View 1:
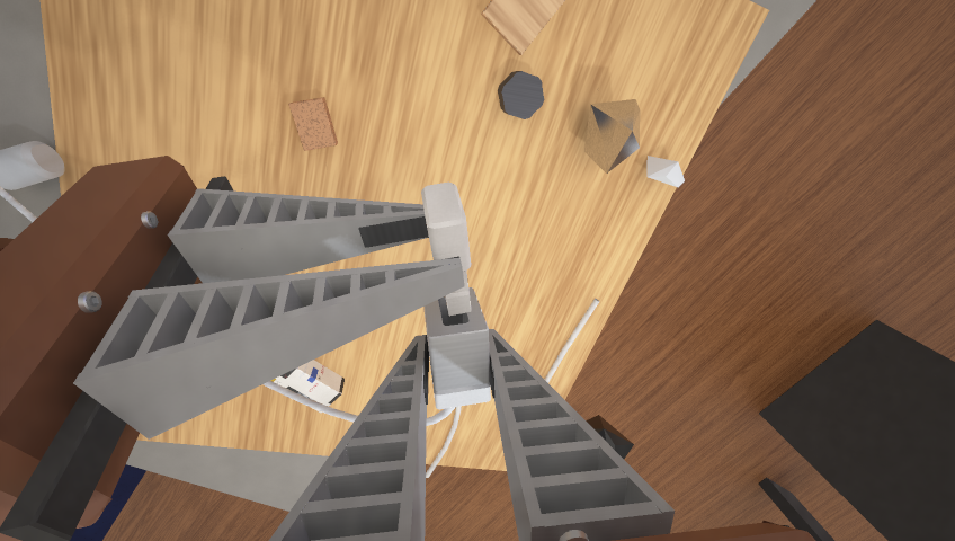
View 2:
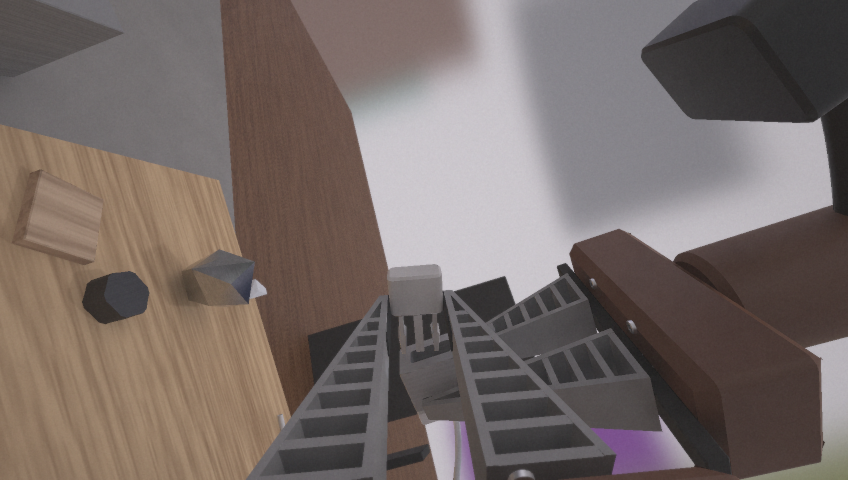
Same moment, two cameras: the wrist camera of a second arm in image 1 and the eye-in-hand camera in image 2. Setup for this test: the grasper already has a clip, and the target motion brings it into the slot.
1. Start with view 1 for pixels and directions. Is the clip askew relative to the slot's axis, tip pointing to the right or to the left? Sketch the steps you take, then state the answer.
Tip at (456, 296)
30 mm back along its center line: (445, 225)
If it were straight, that would be at (450, 212)
The difference has a component of 5.9 px to the left
At about 3.33 px/mm, that's 5.9 / 3.33 = 1.8 mm
Its rear end leans asin(1.8 / 30) = 3° that way, so its tip points to the right
Answer: right
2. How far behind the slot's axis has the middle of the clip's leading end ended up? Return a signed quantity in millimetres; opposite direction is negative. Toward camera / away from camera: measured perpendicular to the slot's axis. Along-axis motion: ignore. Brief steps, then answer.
View 1: tip at (456, 296), slot at (452, 309)
View 2: tip at (420, 346), slot at (430, 351)
Let g be the gap along the axis, d the offset away from view 1's camera, and s the offset to the right in view 1
s ≈ 1.6 mm
In view 1 it looks 4.2 mm out along the axis: 0.86 g + 0.52 d = 4.2
In view 2 it looks -3.4 mm across the axis (right is positive): -0.97 d + 0.26 s = -3.4
Solving: g = 2.5 mm, d = 3.9 mm
Answer: +3.9
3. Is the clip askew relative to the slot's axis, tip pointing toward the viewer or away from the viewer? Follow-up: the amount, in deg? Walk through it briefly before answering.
If it were straight, the clip would be seen about 61° from end-on
It's seen about 45° from end-on
Its rear end leans 61 - 45 = 16° toward the viewer, so its tip points away from the viewer
Answer: 16° away
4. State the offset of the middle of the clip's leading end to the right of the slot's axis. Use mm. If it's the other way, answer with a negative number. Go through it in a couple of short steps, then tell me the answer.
Tip at (456, 296), slot at (452, 309)
Gap along the axis ≈ 2.6 mm
Pushed straight in, it lands at (457, 303)
Its miss has a component of 4.7 px to the right
Scale that way ≈ 2.94 px/mm
Offset = 4.7 / 2.94 = 1.6 mm
Answer: +1.6
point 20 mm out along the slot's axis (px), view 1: (448, 255)
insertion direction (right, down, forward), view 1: [0.04, 0.90, 0.44]
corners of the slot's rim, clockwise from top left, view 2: (410, 351), (448, 339), (451, 350), (410, 363)
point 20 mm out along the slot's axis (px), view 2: (414, 313)
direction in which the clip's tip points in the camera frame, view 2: [0.06, 0.91, 0.41]
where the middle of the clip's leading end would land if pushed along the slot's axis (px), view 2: (421, 351)
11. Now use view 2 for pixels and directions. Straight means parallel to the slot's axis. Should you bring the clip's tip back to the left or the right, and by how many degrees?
The right, 14°
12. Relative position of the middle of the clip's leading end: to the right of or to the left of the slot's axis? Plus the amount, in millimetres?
3.4 mm left
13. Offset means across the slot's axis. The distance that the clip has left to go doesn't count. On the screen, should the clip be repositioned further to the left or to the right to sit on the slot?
It should be repositioned further to the right.
